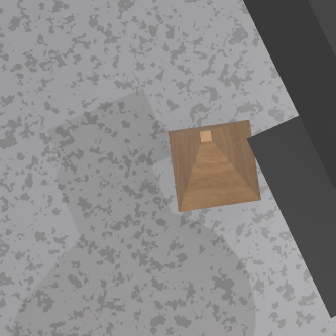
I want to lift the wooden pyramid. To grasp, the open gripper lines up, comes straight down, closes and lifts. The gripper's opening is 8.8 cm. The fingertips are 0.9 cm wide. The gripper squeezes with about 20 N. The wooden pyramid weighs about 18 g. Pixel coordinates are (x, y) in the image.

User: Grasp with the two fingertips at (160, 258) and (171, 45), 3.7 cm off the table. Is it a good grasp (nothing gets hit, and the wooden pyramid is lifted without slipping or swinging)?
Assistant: No
